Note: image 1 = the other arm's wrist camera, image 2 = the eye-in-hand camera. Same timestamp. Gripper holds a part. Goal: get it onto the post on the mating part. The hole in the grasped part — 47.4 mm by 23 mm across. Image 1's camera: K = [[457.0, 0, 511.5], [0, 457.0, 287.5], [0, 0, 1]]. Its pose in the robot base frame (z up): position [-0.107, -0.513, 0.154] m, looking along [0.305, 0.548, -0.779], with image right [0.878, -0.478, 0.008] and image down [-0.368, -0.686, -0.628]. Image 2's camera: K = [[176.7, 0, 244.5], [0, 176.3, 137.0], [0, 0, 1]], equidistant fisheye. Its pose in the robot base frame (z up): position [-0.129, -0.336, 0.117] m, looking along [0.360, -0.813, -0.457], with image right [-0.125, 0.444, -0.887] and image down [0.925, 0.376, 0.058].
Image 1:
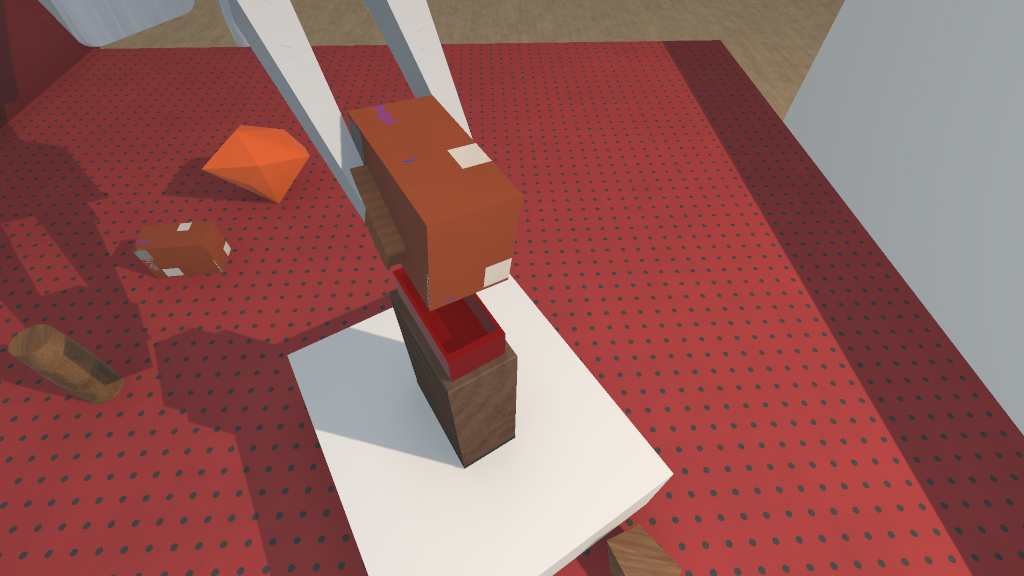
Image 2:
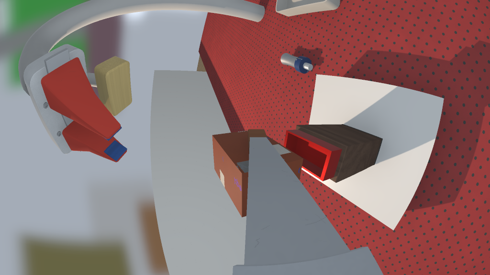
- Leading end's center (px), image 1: (432, 239)
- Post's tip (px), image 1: (445, 300)
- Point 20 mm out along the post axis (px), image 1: (439, 263)
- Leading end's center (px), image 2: (274, 160)
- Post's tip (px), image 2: (303, 153)
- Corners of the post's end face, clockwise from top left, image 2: (286, 130), (331, 151), (322, 181), (281, 154)
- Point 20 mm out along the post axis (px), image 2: (282, 156)
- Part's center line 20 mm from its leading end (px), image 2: (245, 166)
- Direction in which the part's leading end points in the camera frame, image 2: [0.92, -0.13, 0.38]
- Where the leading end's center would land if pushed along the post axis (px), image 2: (306, 154)
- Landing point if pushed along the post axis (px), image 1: (442, 295)

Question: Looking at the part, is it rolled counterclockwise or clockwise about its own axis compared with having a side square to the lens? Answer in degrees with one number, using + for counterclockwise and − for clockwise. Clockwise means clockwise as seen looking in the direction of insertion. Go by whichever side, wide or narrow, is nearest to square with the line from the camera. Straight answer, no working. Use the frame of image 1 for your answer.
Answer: 25.0

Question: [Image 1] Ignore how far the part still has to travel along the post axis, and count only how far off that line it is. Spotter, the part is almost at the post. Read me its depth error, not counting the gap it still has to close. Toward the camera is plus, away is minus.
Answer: -2.7 mm

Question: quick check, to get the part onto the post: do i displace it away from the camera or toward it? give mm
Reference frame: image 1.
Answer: toward the camera, 2.7 mm

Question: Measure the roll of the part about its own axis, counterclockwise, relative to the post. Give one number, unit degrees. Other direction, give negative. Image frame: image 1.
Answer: 0.0

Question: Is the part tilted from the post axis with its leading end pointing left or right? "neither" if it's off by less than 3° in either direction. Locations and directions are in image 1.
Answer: Left

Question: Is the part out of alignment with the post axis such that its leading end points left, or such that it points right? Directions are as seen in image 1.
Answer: Left

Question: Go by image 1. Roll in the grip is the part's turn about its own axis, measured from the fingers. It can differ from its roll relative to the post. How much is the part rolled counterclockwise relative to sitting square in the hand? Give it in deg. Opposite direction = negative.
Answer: 0.0

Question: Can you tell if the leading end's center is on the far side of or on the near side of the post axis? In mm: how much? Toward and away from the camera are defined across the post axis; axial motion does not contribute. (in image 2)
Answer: 2.5 mm to the near side

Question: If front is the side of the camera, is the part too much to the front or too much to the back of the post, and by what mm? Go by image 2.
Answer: Too much to the front, 2.5 mm.
